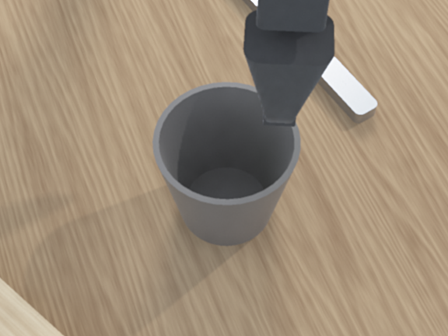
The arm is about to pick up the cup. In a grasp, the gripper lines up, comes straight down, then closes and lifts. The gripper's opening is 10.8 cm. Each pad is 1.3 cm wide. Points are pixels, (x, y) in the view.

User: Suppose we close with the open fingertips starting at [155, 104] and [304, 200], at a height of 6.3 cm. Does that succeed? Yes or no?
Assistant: Yes
